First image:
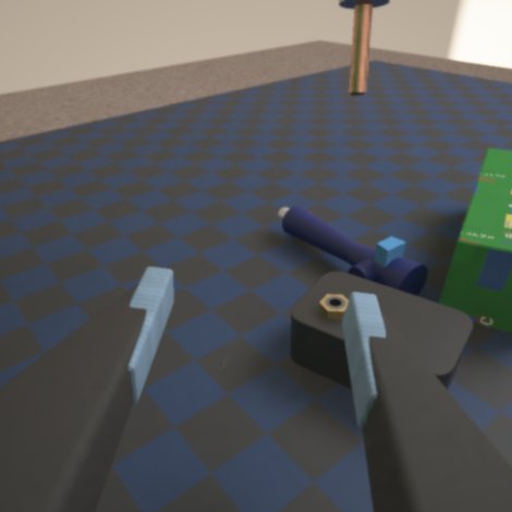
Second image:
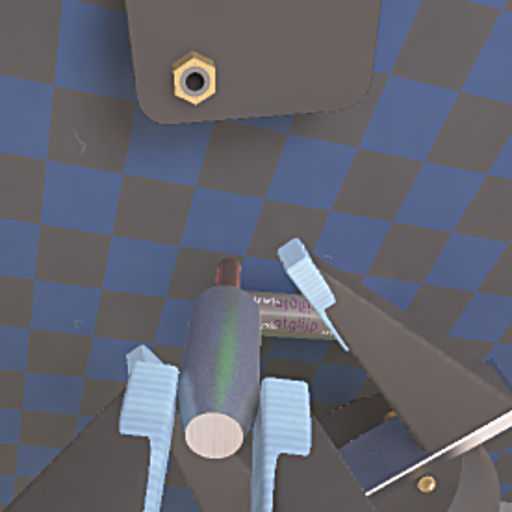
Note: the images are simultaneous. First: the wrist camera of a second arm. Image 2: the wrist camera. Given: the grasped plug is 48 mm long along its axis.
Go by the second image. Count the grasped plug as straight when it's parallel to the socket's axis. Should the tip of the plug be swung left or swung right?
It should be swung left.
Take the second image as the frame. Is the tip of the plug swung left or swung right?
It's swung right.
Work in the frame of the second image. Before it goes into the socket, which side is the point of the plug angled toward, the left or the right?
It's angled toward the right.
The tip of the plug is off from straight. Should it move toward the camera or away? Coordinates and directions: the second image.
toward
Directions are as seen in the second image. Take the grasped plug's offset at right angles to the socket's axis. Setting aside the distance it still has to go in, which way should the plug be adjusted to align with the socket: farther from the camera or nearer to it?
Nearer
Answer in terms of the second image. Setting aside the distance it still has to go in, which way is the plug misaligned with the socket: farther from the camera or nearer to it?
Farther
